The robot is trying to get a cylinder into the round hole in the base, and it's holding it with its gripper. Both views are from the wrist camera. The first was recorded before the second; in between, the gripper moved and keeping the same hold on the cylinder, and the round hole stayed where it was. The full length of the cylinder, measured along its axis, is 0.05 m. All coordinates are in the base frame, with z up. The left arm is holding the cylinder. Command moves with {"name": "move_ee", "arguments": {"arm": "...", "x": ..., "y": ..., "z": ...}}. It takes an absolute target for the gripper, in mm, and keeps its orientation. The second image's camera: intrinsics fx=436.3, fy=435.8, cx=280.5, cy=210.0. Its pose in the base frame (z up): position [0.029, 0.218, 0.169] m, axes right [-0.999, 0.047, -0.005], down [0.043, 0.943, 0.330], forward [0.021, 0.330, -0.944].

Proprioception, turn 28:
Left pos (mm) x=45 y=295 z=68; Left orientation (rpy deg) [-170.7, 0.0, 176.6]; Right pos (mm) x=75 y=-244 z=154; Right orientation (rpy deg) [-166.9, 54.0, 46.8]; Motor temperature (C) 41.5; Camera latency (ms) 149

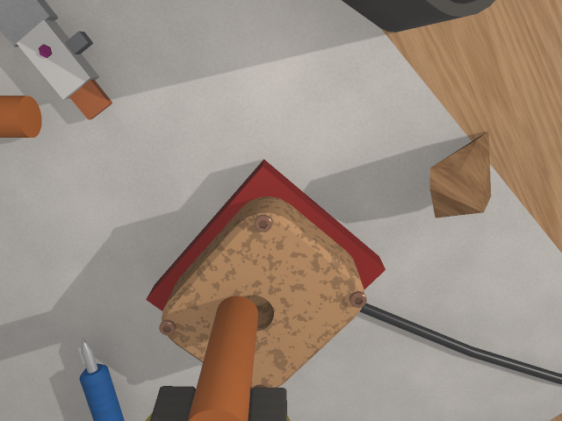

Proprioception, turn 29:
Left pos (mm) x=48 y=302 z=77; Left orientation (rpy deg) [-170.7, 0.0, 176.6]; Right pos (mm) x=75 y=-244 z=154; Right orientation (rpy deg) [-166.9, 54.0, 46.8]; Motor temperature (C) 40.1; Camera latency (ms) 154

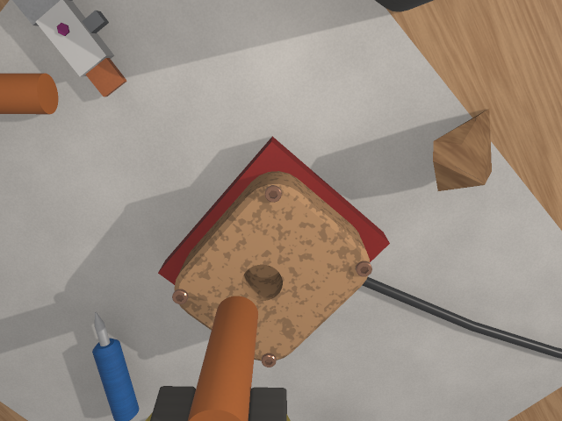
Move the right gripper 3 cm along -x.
{"name": "move_ee", "arguments": {"arm": "right", "x": 45, "y": -244, "z": 154}}
